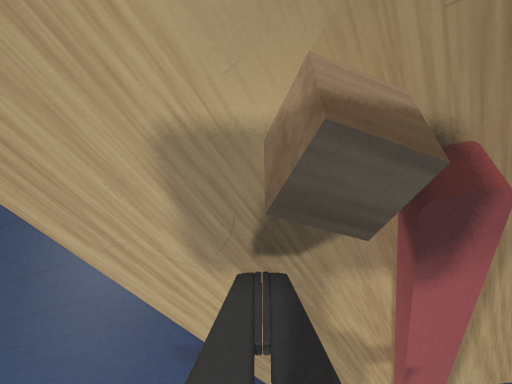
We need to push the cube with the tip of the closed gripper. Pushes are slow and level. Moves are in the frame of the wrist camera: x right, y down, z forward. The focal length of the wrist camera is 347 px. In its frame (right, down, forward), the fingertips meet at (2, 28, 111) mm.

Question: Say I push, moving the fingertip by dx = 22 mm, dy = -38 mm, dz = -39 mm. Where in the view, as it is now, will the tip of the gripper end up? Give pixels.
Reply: (369, 141)

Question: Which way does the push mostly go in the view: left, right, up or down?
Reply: up

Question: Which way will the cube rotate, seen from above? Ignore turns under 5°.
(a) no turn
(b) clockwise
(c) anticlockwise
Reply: c
